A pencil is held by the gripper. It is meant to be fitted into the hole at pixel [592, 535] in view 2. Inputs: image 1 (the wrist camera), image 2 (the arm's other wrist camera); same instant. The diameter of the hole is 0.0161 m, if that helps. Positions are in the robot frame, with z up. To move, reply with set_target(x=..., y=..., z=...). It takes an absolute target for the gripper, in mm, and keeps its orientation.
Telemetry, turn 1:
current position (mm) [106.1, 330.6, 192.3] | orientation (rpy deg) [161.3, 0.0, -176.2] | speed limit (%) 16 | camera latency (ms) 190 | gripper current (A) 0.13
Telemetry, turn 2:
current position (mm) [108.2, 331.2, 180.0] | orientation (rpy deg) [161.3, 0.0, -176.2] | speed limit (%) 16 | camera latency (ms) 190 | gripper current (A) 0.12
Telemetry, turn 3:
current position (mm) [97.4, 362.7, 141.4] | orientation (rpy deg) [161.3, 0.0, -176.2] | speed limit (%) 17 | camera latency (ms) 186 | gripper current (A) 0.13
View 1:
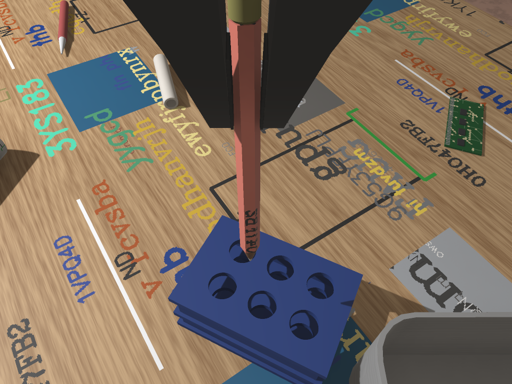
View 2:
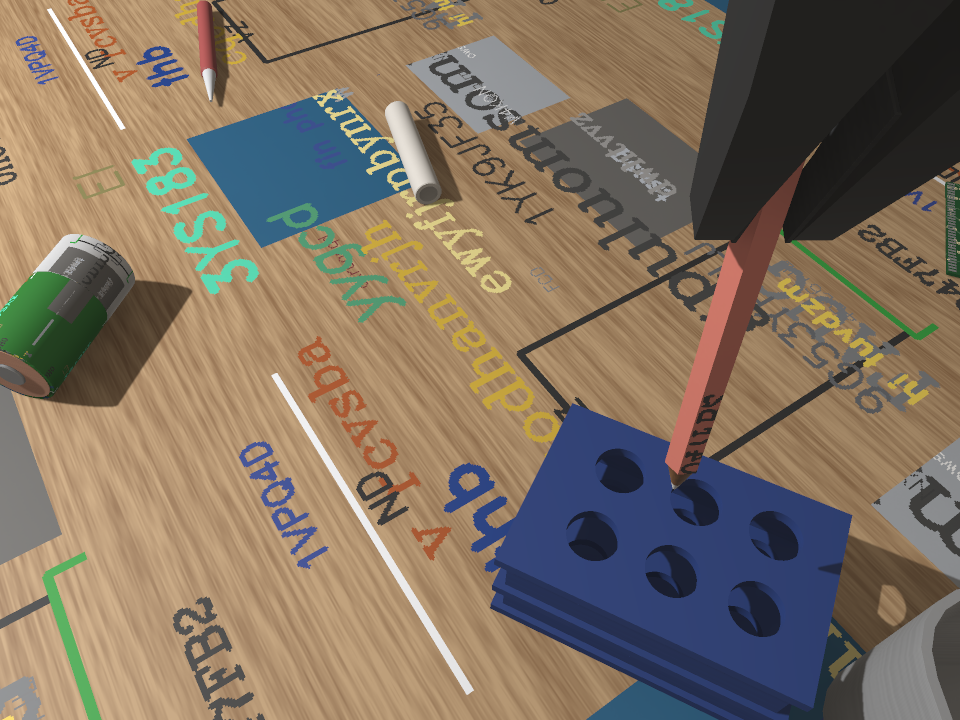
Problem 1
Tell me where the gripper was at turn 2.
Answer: [108.2, 331.2, 180.0]
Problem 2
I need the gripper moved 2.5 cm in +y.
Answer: set_target(x=97.4, y=387.7, z=141.4)
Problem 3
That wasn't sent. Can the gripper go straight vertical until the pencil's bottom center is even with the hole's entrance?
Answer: set_target(x=97.4, y=362.7, z=103.4)
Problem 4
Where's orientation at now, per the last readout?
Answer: [161.3, 0.0, -176.2]
